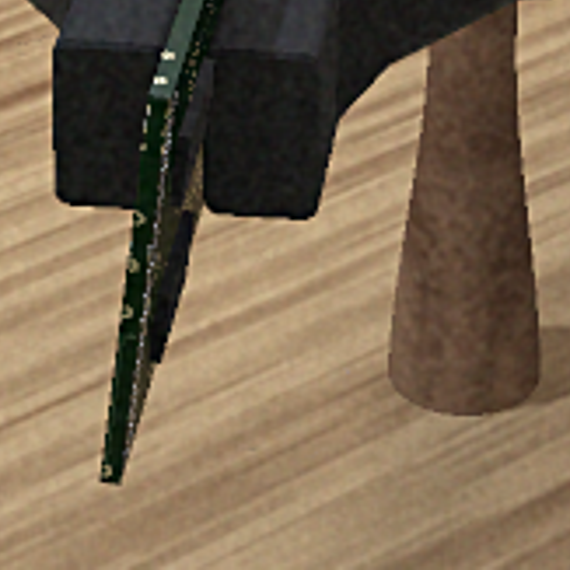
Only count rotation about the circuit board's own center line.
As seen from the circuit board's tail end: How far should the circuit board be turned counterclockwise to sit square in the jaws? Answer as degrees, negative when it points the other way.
-7.0
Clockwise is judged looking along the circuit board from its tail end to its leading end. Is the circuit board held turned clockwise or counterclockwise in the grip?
counterclockwise
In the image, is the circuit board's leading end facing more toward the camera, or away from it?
toward
